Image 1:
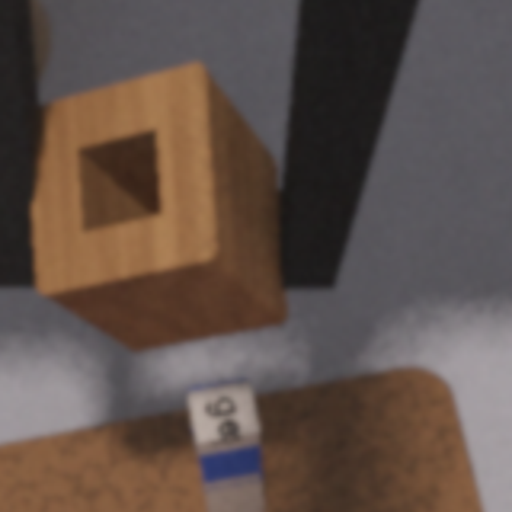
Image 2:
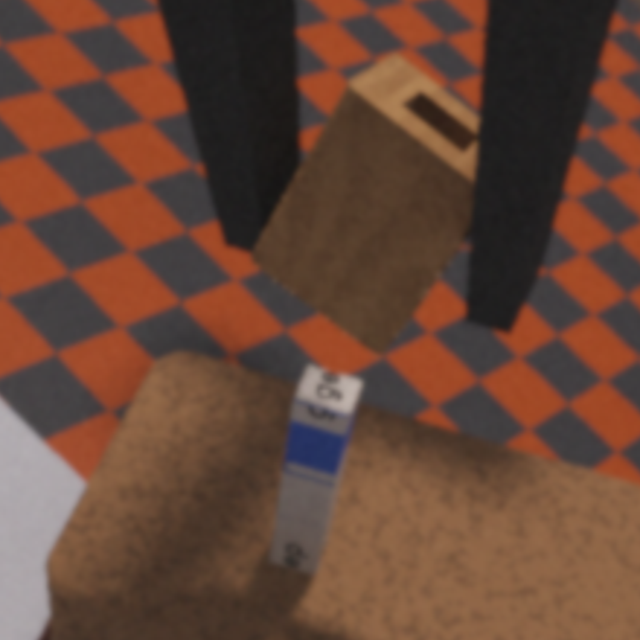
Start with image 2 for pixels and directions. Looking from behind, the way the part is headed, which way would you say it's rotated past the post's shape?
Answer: Clockwise.
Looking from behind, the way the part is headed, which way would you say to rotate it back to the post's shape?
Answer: Counterclockwise.
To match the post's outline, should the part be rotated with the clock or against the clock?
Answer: against
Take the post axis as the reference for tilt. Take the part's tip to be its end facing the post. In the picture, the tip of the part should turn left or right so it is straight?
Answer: right
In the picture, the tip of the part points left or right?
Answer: left
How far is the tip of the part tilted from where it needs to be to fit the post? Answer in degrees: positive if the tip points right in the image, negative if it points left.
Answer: -20.6°
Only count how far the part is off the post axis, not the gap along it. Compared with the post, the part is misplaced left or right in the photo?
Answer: Left
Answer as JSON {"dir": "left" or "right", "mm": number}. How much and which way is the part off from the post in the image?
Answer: {"dir": "left", "mm": 1}
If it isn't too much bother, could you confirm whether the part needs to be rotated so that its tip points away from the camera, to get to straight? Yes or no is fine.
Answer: Yes
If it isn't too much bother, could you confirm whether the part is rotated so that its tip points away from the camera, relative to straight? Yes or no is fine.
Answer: No
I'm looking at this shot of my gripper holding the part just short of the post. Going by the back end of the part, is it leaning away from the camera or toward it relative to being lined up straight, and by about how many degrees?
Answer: Away from the camera, 10.0°
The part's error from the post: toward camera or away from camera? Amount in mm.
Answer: Toward camera, 6 mm.
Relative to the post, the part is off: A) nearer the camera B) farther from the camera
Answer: A
